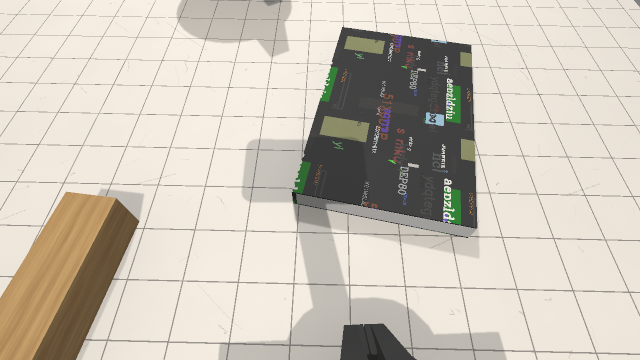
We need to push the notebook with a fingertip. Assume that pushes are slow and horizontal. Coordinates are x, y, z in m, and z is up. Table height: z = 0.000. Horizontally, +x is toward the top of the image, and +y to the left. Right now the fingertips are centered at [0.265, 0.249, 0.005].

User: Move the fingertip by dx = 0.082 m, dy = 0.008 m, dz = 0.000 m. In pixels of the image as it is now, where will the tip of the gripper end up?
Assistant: [337, 159]

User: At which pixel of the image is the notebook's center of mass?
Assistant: [393, 113]

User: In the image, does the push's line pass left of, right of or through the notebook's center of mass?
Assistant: Left of it

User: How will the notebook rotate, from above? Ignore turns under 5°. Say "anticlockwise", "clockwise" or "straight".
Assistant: clockwise
